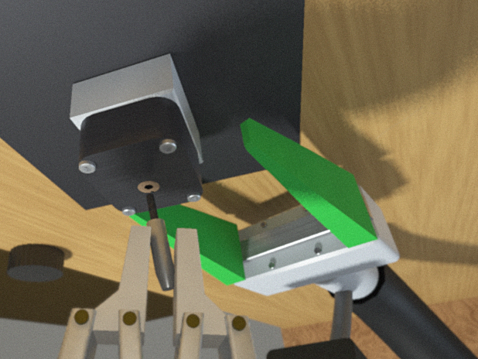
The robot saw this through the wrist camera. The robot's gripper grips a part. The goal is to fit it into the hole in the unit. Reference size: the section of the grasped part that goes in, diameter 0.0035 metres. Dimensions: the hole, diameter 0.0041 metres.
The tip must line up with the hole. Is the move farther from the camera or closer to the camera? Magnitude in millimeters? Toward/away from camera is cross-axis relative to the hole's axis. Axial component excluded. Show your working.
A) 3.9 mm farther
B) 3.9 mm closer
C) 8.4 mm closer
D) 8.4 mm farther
Tip at (149, 194), hole at (148, 187)
Gap along the axis ≈ 6.5 mm
Pushed straight in, it lands at (149, 182)
Its miss has a component of 4.7 px closer to the camera
Scale that way ≈ 1.19 px/mm
Offset = 4.7 / 1.19 = 3.9 mm
Final answer: A

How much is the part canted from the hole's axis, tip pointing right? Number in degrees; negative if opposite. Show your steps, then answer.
Tip at (149, 194)
30 mm back along its center line: (162, 258)
If it were straight, that would be at (152, 259)
The difference has a component of 9.4 px right
At about 2.51 px/mm, that's 9.4 / 2.51 = 3.7 mm
Its back end leans asin(3.7 / 30) = 7° that way, so its tip points left
Final answer: -7

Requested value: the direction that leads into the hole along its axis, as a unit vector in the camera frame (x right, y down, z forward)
[-0.08, -0.88, 0.47]

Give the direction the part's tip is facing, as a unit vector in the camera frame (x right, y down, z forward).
[-0.20, -0.86, 0.46]

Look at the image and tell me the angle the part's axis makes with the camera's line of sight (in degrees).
59 degrees
